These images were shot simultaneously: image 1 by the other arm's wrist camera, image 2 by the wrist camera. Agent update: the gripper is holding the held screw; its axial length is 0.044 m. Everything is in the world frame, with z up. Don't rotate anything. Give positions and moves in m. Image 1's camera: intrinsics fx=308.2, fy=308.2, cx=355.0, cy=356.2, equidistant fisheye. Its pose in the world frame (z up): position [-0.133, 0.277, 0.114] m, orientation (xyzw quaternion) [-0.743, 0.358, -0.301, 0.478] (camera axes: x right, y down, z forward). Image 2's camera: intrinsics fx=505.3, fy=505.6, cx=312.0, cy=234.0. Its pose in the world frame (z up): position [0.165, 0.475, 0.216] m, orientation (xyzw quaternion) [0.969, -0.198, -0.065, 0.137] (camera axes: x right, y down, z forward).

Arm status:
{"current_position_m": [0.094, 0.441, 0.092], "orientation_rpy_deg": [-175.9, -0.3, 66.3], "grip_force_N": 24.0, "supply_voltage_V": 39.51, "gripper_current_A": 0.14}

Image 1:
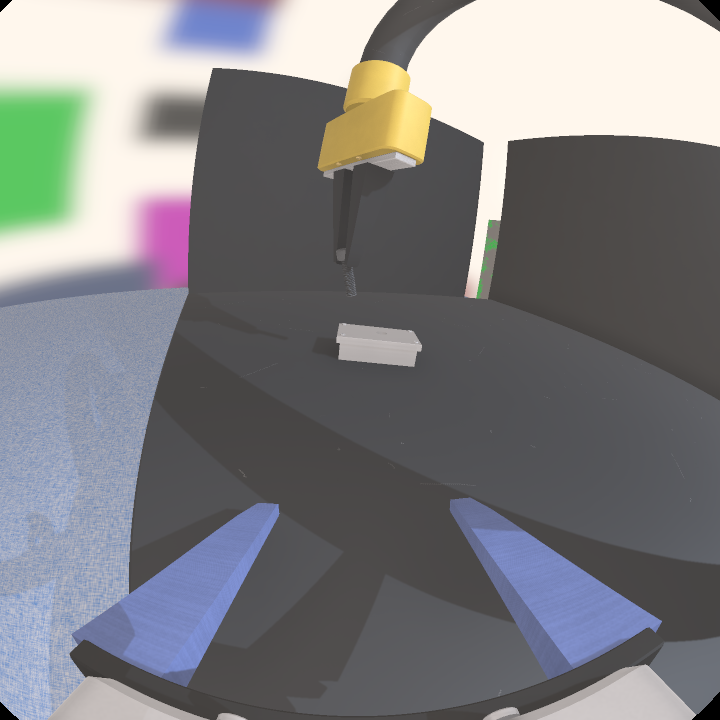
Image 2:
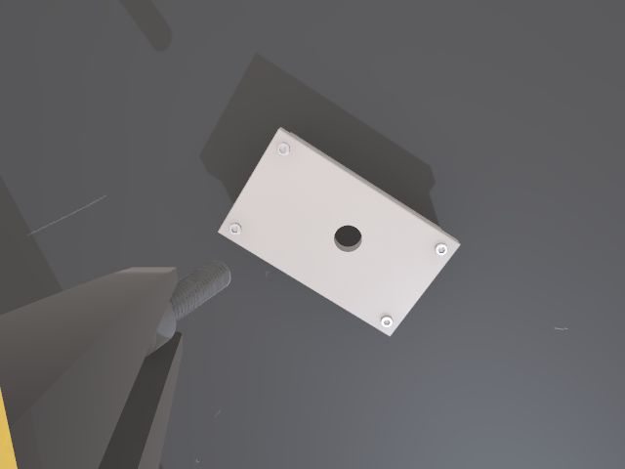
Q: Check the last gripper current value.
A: 0.14 A
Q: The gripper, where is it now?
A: [0.094, 0.441, 0.092]
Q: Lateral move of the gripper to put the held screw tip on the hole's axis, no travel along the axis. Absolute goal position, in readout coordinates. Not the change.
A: [0.133, 0.425, 0.092]
